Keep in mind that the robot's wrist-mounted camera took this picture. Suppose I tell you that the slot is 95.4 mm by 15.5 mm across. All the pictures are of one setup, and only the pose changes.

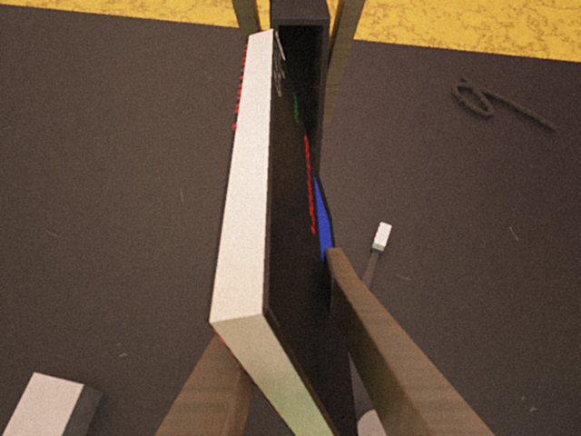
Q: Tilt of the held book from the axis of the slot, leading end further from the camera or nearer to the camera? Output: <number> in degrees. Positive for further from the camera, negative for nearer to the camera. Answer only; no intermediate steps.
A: 0
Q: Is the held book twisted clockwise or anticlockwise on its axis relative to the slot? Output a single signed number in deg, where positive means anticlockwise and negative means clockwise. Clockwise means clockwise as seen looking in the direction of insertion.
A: 16
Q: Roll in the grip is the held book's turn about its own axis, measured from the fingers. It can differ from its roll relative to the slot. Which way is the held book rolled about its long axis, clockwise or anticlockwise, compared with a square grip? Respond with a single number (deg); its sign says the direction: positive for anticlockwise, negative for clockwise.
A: 17
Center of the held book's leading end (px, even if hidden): (296, 141)
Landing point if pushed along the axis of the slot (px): (296, 136)
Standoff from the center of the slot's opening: 4.0 mm

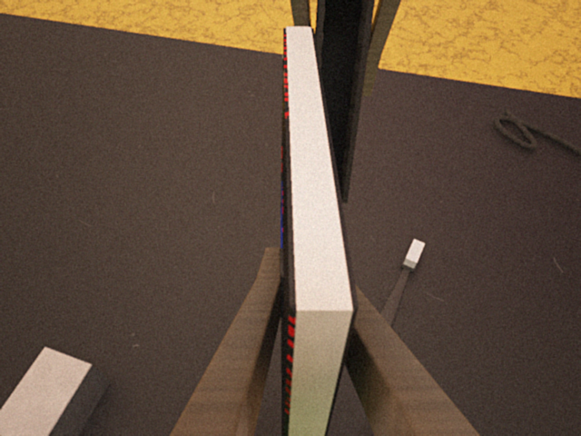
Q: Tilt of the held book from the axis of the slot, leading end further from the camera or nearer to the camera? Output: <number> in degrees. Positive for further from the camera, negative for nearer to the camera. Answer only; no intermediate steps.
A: -7
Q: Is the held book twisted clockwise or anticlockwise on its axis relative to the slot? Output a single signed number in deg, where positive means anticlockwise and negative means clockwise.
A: 0
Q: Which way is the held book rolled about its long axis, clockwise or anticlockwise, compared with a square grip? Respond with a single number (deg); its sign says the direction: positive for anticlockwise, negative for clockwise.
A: 0
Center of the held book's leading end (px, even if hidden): (294, 141)
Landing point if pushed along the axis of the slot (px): (296, 127)
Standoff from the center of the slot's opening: 13.6 mm

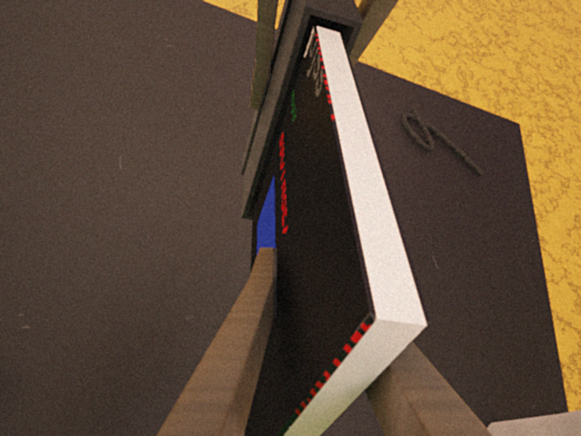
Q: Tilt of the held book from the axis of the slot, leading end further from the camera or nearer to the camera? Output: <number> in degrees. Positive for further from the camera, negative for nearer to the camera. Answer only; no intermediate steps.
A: 0
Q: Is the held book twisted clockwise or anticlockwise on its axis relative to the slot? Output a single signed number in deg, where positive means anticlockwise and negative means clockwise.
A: 0
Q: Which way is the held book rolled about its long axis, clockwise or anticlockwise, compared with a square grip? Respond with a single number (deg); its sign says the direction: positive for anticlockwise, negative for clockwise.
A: -15
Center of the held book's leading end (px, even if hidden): (289, 139)
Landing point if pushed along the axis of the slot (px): (289, 138)
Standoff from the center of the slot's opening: 0.8 mm
